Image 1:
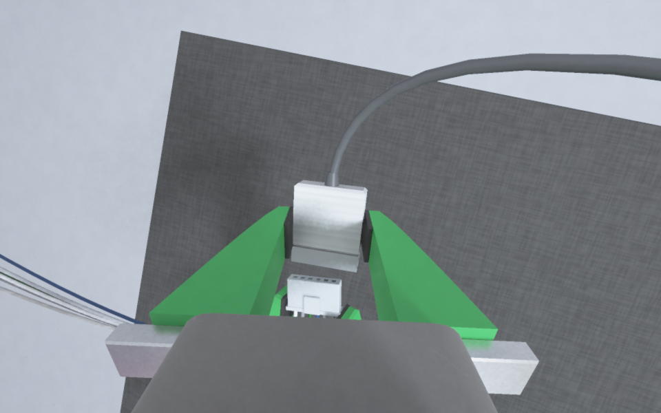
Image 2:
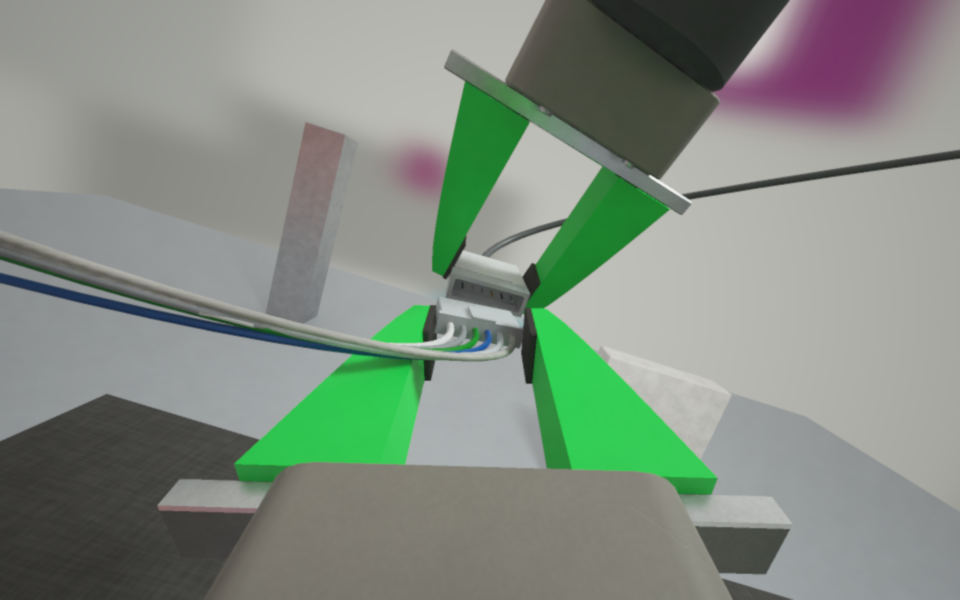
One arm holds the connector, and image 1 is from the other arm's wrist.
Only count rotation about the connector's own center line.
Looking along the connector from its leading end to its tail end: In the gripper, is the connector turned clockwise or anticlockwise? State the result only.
Anticlockwise
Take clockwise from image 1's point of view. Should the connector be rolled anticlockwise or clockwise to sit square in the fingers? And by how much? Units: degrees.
14° clockwise
